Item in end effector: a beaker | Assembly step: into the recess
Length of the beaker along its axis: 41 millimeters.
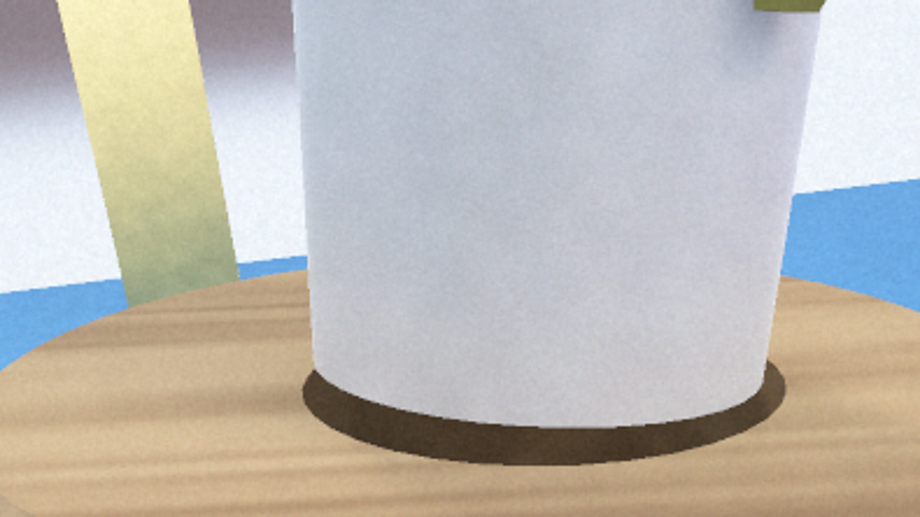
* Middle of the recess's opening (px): (542, 377)
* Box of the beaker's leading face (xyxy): [314, 313, 761, 427]
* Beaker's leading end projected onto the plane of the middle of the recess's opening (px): (537, 377)
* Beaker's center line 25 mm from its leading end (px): (554, 14)
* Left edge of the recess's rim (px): (305, 379)
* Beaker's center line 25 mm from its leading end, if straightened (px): (536, 14)
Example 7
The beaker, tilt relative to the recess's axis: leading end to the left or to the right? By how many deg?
Left, 3 degrees
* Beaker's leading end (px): (537, 360)
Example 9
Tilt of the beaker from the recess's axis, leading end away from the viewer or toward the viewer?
Toward
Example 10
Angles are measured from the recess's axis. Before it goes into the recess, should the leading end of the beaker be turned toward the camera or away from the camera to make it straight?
away
